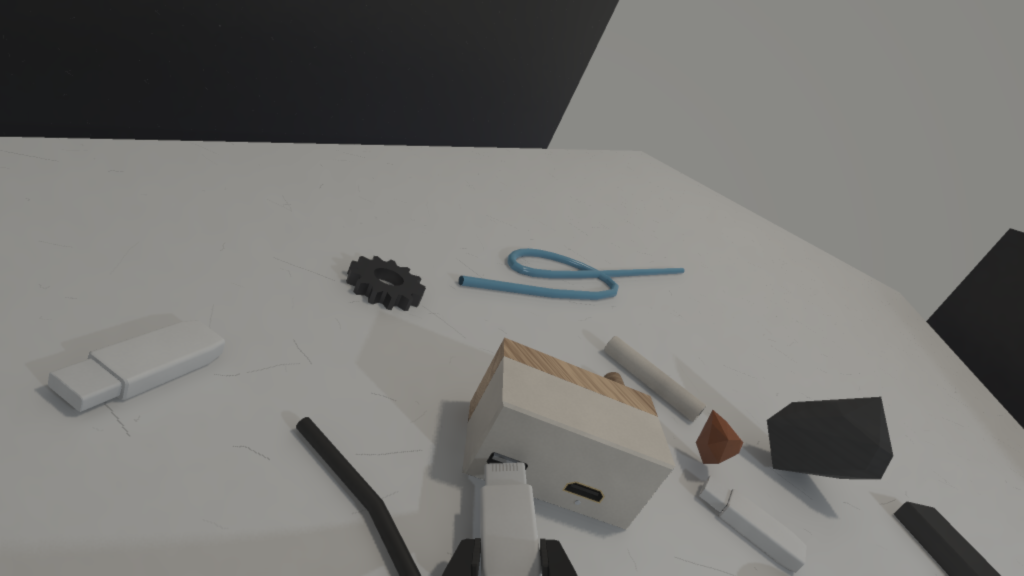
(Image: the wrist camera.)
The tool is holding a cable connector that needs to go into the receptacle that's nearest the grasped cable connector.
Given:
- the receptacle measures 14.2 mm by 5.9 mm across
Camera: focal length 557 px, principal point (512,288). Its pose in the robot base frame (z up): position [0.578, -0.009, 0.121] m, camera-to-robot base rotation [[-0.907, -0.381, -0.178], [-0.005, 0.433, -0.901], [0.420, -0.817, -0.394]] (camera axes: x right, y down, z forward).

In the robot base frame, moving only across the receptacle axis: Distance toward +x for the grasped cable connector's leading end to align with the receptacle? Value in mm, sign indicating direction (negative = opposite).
-1.3
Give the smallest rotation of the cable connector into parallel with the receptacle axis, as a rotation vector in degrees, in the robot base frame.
[-1, 0, -4]
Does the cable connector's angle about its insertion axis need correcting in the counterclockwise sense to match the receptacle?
No.
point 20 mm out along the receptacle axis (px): (506,508)
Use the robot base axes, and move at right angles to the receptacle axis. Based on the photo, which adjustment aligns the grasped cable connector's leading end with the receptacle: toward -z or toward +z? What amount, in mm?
-z, 0.5 mm
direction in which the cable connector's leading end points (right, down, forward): [-0.06, -0.44, 0.90]
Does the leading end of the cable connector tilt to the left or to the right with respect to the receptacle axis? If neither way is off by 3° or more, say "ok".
left
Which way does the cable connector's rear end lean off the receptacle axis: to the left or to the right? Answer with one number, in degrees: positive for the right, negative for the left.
4
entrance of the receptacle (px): (507,463)
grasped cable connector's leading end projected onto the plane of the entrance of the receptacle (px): (504,461)
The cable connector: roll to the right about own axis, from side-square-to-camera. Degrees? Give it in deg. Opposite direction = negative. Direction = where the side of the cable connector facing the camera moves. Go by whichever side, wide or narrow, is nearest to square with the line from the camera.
3
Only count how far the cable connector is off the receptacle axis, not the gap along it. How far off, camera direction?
1.0 mm too close to the camera.
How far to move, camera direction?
1.0 mm away from the camera.
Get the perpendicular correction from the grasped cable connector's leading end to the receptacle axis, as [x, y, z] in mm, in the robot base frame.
[-1.3, 0.0, -0.5]
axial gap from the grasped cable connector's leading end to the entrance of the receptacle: 3.5 mm
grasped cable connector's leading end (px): (504,468)
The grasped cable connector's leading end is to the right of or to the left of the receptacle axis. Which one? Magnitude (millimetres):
left, 0.9 mm
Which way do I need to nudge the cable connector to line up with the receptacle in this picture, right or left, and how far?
Right, 0.9 mm
